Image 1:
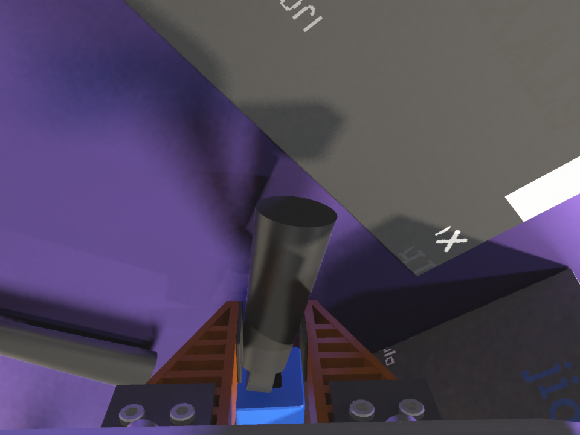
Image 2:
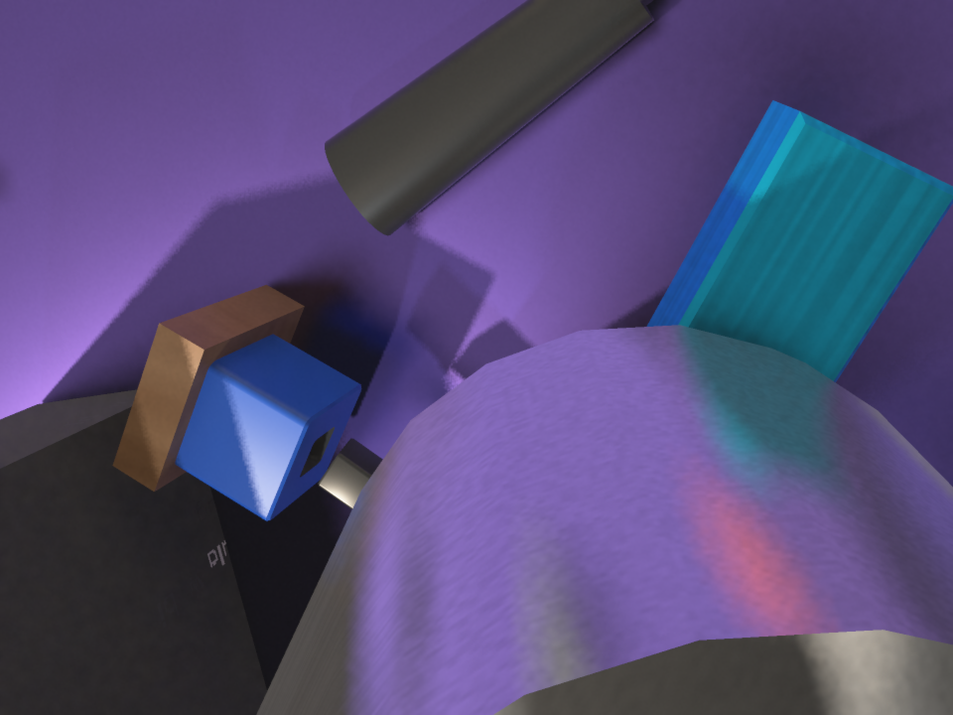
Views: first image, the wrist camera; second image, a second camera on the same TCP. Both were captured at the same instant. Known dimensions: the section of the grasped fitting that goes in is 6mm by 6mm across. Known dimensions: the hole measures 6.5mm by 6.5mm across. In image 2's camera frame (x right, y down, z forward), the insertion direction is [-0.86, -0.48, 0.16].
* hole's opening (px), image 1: [268, 376]
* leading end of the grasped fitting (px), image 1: [258, 381]
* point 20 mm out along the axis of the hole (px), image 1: [267, 329]
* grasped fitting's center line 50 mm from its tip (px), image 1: [295, 214]
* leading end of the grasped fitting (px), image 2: [334, 460]
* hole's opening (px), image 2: [317, 451]
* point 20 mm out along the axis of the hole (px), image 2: [441, 525]
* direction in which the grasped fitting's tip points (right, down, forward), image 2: [-0.82, -0.58, -0.01]
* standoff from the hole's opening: 3.7 mm
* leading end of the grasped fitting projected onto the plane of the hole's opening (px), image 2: [311, 446]
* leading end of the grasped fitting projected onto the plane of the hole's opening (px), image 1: [259, 389]
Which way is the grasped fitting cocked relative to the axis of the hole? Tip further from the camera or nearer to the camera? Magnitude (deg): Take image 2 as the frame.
nearer, 11 degrees
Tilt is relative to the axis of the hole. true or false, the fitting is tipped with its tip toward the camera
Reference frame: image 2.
true
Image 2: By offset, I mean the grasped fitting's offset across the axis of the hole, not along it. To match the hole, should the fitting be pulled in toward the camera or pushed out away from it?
Pushed out
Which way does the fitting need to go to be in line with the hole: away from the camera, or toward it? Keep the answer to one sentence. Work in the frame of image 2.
It needs to go away from the camera.
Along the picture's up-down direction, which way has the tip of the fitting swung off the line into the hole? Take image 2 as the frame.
Upward
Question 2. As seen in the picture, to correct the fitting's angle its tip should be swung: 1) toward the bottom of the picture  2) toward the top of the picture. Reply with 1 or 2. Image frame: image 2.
1
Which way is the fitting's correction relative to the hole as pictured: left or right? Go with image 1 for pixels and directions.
Right
